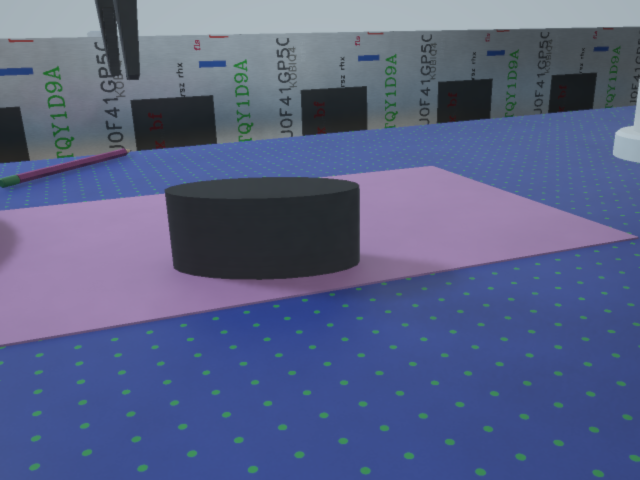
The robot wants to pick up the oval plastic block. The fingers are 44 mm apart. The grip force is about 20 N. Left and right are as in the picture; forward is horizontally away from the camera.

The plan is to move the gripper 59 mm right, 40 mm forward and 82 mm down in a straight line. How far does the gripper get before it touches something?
About 67 mm
